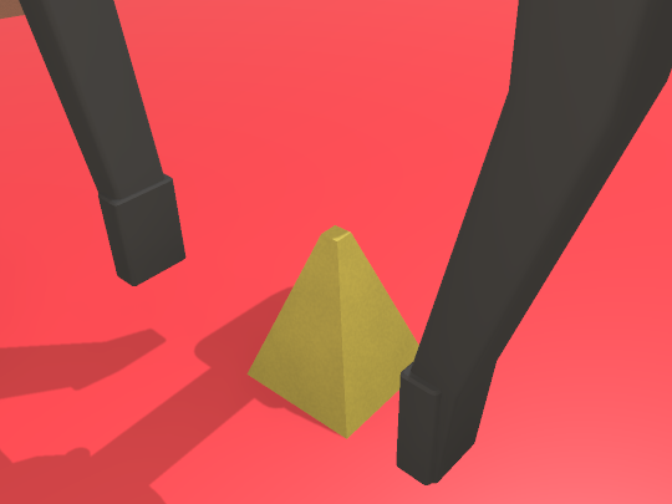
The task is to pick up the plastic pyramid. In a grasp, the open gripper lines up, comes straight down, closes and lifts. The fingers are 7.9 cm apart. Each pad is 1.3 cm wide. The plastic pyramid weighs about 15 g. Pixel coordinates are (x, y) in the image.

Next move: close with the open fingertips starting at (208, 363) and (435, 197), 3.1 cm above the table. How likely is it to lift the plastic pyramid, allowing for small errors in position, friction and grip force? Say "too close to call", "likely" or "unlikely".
likely
